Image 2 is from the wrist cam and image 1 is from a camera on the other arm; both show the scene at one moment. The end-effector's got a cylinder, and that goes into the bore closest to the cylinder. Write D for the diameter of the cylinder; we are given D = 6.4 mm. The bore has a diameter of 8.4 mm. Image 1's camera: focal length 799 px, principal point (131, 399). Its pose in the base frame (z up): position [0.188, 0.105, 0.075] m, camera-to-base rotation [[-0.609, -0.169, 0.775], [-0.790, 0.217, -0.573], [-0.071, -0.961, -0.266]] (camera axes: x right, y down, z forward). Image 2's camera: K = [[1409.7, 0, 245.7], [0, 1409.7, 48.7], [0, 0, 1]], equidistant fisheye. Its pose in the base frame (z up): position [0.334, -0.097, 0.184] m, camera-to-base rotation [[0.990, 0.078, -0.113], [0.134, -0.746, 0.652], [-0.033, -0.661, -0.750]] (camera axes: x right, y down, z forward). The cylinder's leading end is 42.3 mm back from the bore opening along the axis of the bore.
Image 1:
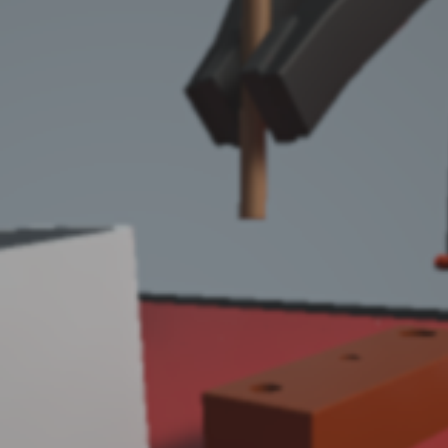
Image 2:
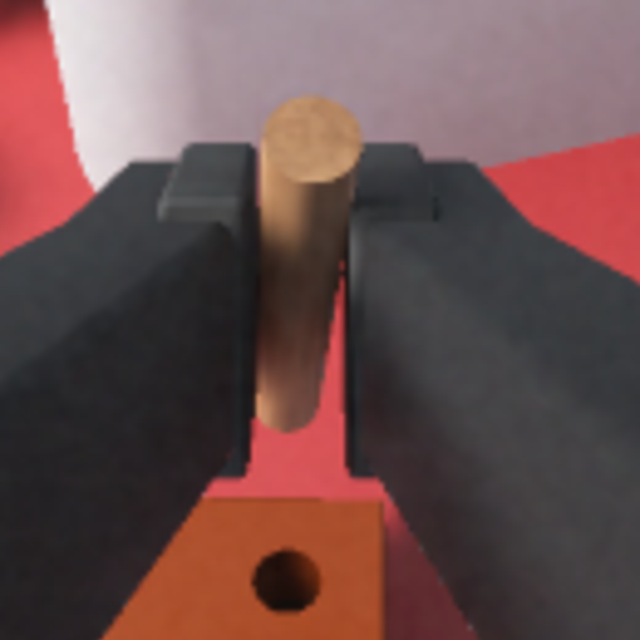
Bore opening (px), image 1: (265, 388)
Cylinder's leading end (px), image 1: (252, 219)
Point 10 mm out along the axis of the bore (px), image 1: (264, 349)
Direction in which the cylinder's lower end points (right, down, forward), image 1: [0.00, 0.99, 0.14]
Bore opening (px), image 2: (287, 581)
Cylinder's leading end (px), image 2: (286, 400)
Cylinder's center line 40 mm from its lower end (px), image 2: (305, 209)
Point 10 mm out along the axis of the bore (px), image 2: (286, 552)
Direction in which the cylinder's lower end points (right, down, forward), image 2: [-0.01, 0.55, 0.83]
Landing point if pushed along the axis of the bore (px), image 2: (289, 557)
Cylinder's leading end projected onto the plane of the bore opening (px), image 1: (257, 390)

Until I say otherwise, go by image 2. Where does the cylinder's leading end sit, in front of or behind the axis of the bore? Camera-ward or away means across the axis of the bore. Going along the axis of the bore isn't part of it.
Behind

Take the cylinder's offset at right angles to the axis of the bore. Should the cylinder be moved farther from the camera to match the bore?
No

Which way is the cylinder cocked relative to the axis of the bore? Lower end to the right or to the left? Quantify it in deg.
Left, 2°

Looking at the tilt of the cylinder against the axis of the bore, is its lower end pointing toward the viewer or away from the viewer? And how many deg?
Away, 8°

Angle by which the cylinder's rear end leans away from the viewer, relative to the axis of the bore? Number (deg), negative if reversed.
-8

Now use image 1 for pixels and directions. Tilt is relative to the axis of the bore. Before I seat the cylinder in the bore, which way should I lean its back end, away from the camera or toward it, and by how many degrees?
Toward the camera, by 8 degrees.

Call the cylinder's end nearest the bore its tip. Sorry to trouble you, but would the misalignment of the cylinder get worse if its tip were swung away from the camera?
No
